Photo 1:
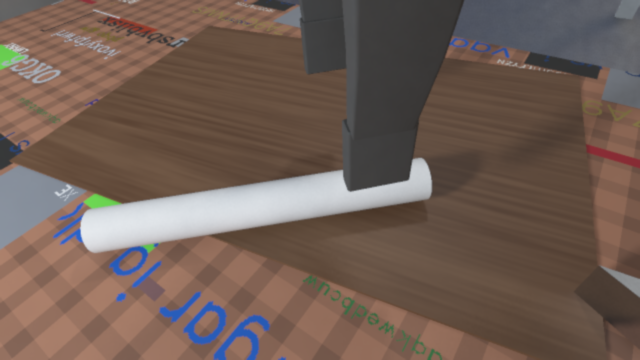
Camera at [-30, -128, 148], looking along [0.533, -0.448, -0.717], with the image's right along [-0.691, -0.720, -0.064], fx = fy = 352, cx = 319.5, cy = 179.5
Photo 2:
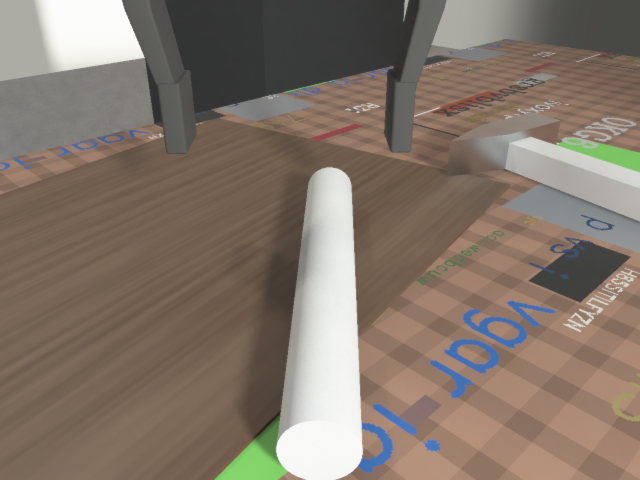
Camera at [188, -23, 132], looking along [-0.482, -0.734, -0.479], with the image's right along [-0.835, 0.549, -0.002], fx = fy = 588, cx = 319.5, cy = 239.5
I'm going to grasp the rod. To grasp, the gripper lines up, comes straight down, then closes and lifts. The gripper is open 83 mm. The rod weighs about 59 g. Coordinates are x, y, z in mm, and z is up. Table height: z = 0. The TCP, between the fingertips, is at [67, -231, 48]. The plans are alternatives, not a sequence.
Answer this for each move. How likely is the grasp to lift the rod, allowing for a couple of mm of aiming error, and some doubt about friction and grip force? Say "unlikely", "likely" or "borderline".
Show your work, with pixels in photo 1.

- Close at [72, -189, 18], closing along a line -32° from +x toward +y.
Open fingertips: [273, 143] and [293, 268]
Their height above the table: 18 mm
Way in: clear.
The fingers overlap it by 4 mm from their tips.
They meet a corner or a slope.
That's too steep for friction to hold.
Answer: unlikely

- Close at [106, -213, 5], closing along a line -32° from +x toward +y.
Open fingertips: [272, 119] and [289, 210]
Their height above the table: 5 mm
Way in: a finger hits the rod at [307, 186].
Answer: unlikely

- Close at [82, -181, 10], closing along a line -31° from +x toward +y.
Open fingertips: [252, 154] and [270, 275]
Their height above the table: 10 mm
Way in: clear.
The fingers overlap it by 13 mm from their tips.
Width at the pads: 23 mm
Once gripped, the pads press on it head-on.
Weight: about 59 g
Center of mass: [263, 203], 2 mm horizontally from the middle of where it's gripped
The pads can hold that.
Answer: likely

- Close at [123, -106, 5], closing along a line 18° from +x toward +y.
Open fingertips: [42, 225] and [150, 289]
Their height above the table: 5 mm
Way in: clear.
The fingers overlap it by 18 mm from their tips.
They only catch its edge, so the first finger pushes it aside.
Answer: unlikely

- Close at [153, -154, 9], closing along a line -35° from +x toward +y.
Open fingertips: [162, 127] and [138, 224]
Their height above the table: 9 mm
Way in: a finger hits the rod at [101, 214].
Answer: unlikely
